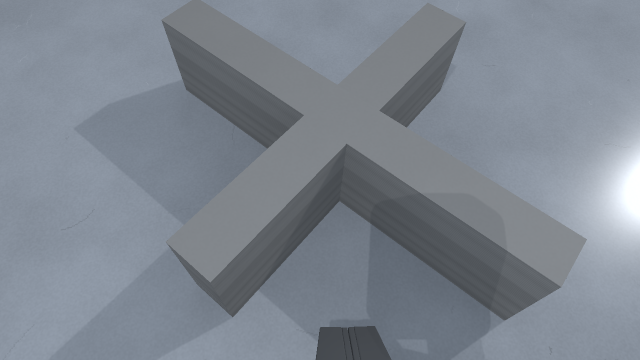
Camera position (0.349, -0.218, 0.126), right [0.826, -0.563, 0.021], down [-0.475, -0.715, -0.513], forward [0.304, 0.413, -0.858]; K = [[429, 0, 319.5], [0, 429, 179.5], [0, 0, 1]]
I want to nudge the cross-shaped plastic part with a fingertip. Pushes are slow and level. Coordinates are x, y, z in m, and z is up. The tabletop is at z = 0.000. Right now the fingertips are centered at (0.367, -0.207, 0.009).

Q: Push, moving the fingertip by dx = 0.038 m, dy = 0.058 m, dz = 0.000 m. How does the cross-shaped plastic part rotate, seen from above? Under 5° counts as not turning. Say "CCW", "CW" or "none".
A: none

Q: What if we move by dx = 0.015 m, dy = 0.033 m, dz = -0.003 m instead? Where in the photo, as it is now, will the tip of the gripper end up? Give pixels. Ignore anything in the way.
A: (324, 228)
